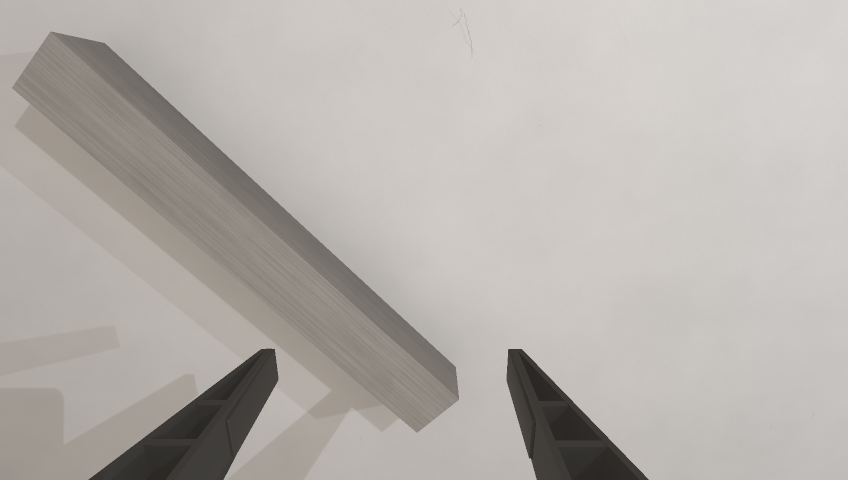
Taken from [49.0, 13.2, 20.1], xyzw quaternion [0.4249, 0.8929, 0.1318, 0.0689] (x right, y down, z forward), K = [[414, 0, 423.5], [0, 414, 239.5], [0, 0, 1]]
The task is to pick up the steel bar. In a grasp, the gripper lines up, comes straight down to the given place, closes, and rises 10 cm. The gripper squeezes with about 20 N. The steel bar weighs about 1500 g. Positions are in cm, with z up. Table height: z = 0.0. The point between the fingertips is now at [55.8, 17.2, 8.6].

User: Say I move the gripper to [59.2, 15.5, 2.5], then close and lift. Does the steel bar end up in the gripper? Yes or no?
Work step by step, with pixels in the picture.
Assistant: Open fingertips: [253, 319] and [409, 319]
Their height above the table: 2.5 cm
Way in: clear.
The fingers overlap it by 0.3 cm from their tips.
They meet a corner or a slope.
That's too steep for friction to hold.
Answer: No

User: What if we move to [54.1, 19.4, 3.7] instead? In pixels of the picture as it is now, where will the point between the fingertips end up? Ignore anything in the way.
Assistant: [464, 300]

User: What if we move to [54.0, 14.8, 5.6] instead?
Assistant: [376, 250]
